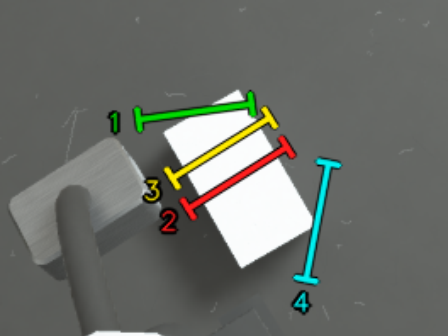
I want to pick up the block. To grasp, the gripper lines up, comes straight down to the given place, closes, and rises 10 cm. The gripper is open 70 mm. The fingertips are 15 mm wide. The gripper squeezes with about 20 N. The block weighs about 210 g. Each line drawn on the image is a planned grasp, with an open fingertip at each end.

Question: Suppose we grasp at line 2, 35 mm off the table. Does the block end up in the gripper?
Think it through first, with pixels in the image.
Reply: Open fingertips: (188, 208) and (287, 147)
Way in: clear.
The fingers overlap it by 17 mm from their tips.
Width at the pads: 50 mm
Once gripped, the pads press on it head-on.
Weight: about 210 g
Center of mass: (240, 181), 2 mm horizontally from the middle of where it's gripped
The pads can hold that.
Answer: Yes
